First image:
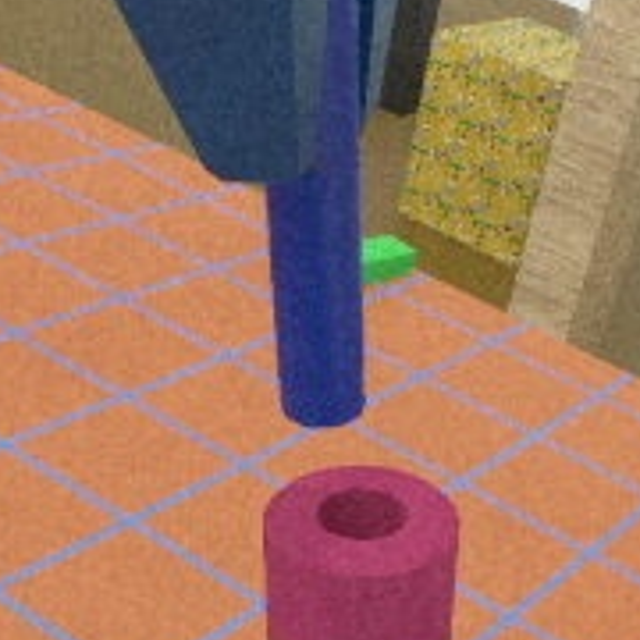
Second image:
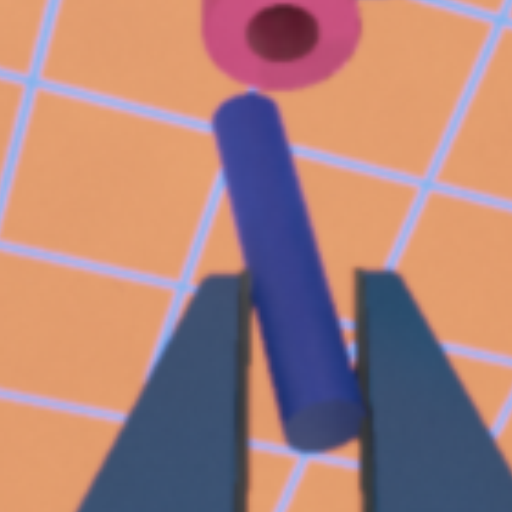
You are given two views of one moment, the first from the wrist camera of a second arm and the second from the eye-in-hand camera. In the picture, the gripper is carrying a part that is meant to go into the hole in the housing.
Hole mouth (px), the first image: [362, 513]
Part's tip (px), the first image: [322, 403]
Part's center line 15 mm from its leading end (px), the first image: [313, 201]
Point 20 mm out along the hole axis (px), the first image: [367, 234]
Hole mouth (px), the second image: [282, 33]
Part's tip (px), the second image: [246, 119]
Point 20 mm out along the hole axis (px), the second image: [300, 203]
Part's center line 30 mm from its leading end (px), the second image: [321, 410]
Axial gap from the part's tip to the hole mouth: 6 mm
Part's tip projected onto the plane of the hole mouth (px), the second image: [242, 72]
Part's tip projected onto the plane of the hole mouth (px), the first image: [322, 477]
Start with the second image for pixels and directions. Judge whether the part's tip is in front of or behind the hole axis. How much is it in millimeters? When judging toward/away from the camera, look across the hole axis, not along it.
Behind, 4 mm
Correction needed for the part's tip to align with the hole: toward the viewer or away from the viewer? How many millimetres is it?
Toward, 4 mm
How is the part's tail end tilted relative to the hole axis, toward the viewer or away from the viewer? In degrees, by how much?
0°
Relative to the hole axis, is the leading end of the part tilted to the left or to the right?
Left
